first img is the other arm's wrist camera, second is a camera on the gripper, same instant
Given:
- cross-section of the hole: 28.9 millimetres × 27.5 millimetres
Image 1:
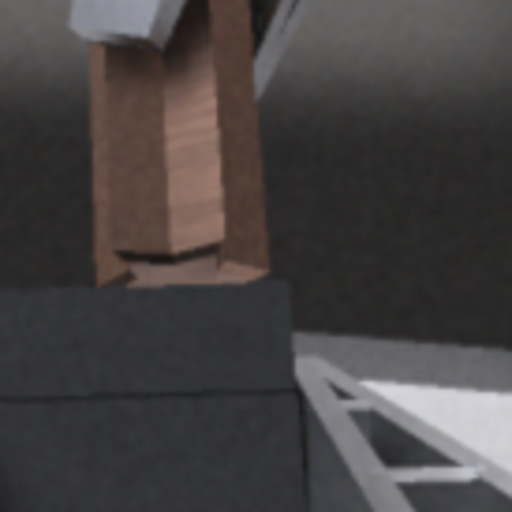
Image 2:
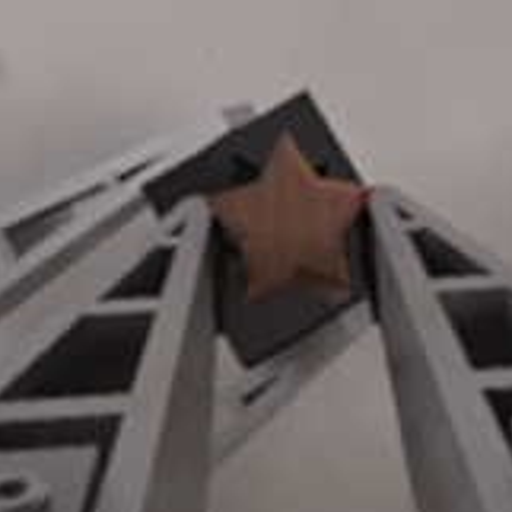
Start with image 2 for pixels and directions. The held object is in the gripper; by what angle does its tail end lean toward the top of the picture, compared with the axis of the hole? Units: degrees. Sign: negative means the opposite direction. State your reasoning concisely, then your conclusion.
Leading end at [292, 252]
50 mm back along its center line: [290, 225]
If it were straight, that would be at [301, 222]
The difference has a component of 3.1 px toward the bottom of the picture
At about 7.45 px/mm, that's 3.1 / 7.45 = 0.4 mm
Its tail end leans asin(0.4 / 50) = 0° that way
So: 0
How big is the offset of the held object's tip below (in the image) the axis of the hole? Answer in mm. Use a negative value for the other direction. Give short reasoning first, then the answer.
Leading end at [292, 252], hole at [275, 223]
Gap along the axis ≈ 7.2 mm
Pushed straight in, it lands at [291, 256]
Its miss has a component of 32.0 px toward the bottom of the picture
Scale that way ≈ 5.62 px/mm
Offset = 32.0 / 5.62 = 5.7 mm
So: 5.7
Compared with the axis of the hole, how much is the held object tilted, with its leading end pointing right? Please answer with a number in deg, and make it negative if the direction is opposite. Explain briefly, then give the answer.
Leading end at [292, 252]
50 mm back along its center line: [290, 225]
If it were straight, that would be at [301, 222]
The difference has a component of 10.4 px left
At about 7.37 px/mm, that's 10.4 / 7.37 = 1.4 mm
Its tail end leans asin(1.4 / 50) = 2° that way, so its leading end points right
So: 2
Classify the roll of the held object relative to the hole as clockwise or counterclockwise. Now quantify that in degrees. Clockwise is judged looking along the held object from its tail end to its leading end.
clockwise, 27 deg
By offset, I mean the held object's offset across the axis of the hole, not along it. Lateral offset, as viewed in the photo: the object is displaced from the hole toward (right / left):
Right
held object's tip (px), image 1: [179, 279]
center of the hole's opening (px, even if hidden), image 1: [131, 334]
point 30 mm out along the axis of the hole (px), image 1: [124, 125]
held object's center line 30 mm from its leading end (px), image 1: [168, 73]
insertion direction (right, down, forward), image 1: [0.03, 0.92, -0.39]
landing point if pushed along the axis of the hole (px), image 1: [181, 331]
